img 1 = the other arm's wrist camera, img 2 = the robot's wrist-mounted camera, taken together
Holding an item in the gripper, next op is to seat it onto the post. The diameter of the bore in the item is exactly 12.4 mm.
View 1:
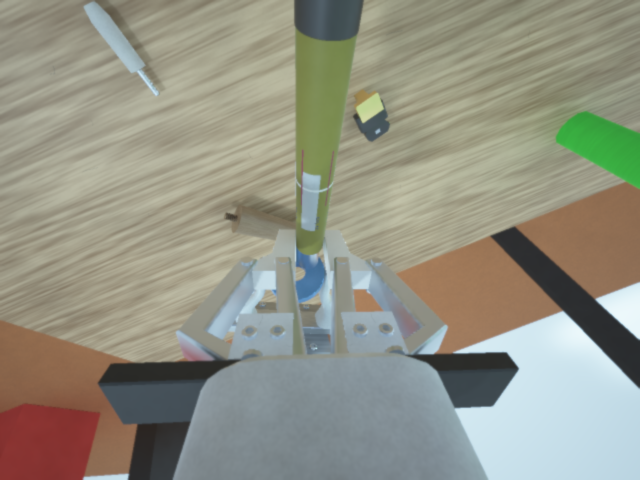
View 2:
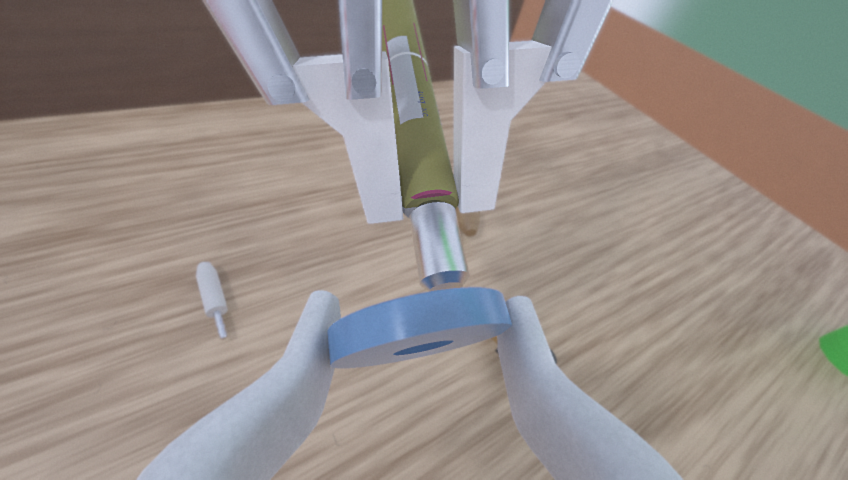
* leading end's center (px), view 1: (295, 271)
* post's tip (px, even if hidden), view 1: (308, 262)
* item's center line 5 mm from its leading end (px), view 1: (296, 274)
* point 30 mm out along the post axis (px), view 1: (306, 281)
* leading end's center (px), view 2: (417, 316)
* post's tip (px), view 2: (446, 288)
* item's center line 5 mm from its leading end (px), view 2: (422, 340)
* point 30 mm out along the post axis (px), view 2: (474, 438)
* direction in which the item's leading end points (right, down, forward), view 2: [-0.20, -0.90, 0.39]
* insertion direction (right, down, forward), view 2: [-0.15, -0.89, 0.44]
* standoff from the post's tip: 6.2 mm
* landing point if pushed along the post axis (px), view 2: (413, 288)
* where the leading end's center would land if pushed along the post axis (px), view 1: (295, 267)

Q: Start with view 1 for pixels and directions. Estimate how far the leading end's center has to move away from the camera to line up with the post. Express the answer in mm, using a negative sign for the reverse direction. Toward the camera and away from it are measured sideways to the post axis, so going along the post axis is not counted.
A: +3.8

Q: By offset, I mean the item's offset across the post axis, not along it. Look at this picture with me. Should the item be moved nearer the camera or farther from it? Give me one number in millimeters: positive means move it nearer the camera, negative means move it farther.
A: -3.8 mm

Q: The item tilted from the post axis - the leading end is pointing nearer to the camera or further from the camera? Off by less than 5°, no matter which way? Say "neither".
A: neither

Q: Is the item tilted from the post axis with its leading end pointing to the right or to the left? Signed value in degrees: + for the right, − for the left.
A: -3

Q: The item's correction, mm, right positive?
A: 7.5 mm

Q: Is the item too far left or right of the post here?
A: left

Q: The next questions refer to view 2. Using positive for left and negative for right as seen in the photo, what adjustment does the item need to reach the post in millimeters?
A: -7.3 mm

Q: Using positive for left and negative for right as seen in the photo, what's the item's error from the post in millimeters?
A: +7.3 mm
